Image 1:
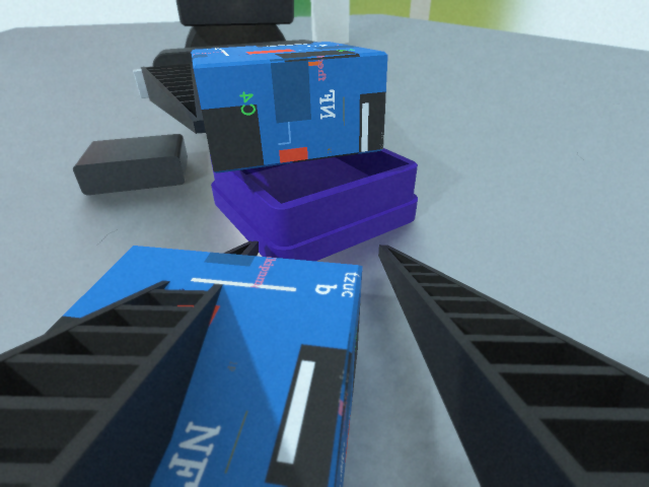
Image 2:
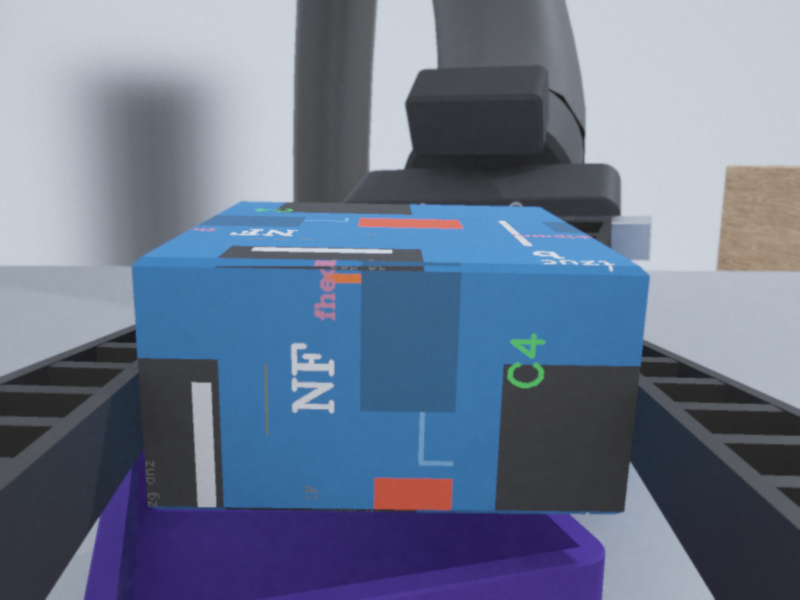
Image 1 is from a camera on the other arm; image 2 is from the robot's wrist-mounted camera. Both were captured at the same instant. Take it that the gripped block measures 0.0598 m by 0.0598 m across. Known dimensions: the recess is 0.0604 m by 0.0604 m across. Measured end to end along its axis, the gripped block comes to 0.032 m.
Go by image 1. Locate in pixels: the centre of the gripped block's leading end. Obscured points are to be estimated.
[284, 139]
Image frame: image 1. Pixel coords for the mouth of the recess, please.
[309, 157]
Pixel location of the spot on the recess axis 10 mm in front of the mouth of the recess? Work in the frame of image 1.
[308, 134]
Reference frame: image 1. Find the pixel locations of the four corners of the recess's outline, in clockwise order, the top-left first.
[217, 151], [327, 126], [409, 163], [281, 203]
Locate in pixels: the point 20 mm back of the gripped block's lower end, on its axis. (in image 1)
[280, 86]
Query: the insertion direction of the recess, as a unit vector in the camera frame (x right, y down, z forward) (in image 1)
[0.01, 0.82, 0.57]
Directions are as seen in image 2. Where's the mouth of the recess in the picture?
[322, 480]
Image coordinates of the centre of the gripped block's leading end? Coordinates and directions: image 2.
[387, 419]
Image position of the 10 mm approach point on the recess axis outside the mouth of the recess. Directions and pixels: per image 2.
[322, 423]
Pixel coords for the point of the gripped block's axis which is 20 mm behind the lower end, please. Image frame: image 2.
[390, 303]
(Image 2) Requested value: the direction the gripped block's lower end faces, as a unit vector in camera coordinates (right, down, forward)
[-0.02, 0.97, 0.24]
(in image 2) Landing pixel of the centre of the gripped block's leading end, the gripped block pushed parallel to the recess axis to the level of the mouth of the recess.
[387, 475]
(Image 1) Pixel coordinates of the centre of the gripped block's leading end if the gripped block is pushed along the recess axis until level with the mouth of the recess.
[286, 162]
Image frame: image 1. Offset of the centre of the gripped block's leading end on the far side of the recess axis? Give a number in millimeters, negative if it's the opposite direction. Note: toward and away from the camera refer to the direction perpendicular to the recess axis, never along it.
-5
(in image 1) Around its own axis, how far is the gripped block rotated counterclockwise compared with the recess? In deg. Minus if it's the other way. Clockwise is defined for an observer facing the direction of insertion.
-16
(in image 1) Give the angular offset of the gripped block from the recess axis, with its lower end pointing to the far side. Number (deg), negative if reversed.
-3
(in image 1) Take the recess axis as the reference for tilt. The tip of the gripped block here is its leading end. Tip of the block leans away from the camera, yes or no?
No
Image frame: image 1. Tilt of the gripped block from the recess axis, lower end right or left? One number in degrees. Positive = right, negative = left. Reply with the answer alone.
1
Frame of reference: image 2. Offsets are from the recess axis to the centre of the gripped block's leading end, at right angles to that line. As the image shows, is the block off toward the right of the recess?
Yes
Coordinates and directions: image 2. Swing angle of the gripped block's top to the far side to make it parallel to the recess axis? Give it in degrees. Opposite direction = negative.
3
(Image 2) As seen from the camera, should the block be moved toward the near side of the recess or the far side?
near
